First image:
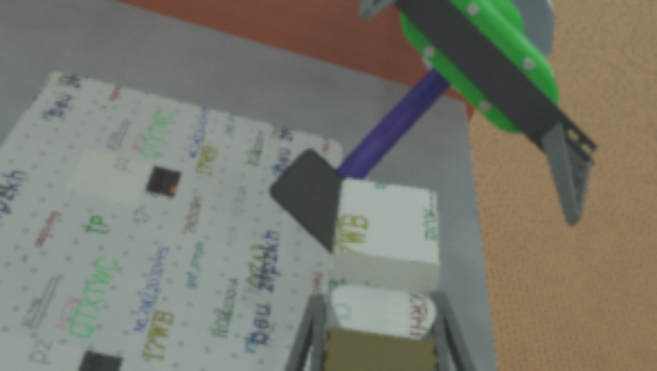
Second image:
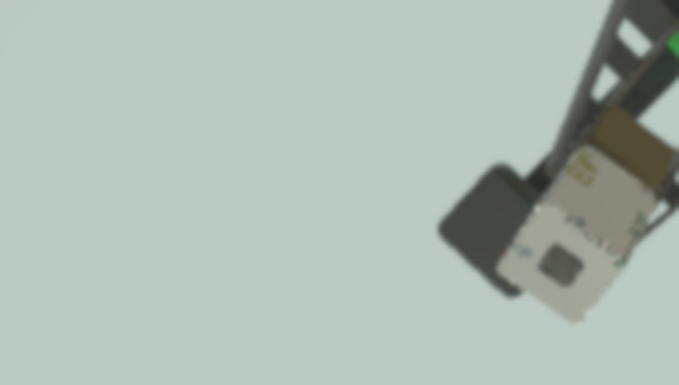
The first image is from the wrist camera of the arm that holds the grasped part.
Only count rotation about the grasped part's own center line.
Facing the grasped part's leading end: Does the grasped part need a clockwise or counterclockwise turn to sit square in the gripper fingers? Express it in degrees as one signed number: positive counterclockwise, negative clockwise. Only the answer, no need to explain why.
-8.9
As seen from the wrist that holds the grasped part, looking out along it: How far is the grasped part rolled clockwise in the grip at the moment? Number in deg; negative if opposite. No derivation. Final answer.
8.9
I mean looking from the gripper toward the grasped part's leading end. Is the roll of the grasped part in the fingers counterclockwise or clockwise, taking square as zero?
Clockwise
